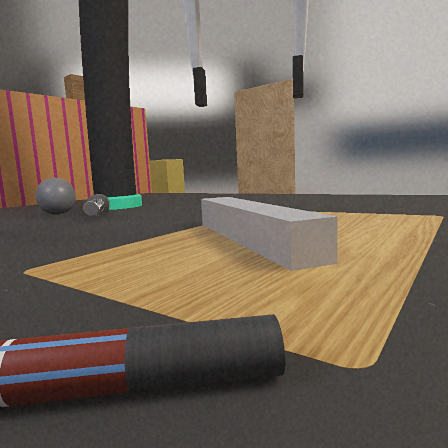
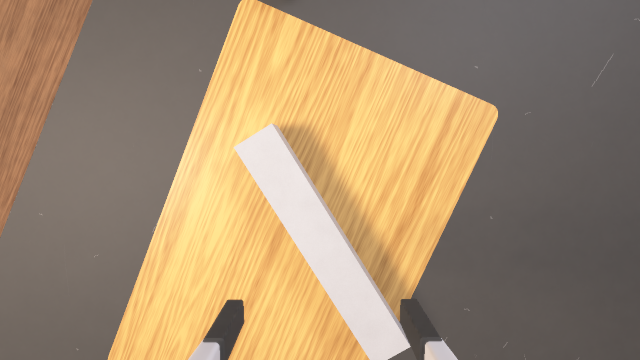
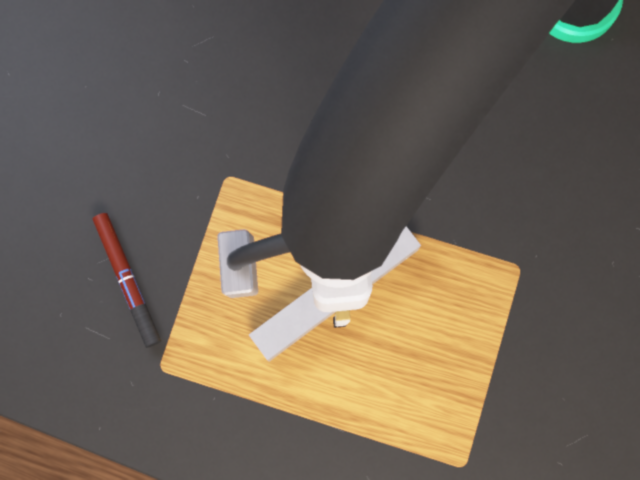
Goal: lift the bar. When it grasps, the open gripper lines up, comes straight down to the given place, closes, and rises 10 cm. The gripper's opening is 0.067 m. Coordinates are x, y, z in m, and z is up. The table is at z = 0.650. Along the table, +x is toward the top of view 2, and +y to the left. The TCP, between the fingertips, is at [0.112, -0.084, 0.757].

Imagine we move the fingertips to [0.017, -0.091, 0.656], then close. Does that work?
No

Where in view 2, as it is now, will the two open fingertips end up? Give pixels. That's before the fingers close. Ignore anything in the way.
[287, 356] and [371, 355]

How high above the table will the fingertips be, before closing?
0.006 m

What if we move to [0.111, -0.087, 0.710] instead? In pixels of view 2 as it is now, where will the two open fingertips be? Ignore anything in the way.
[269, 270] and [384, 269]

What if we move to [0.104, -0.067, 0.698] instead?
[241, 272] and [348, 271]

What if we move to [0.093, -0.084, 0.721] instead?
[260, 309] and [381, 308]
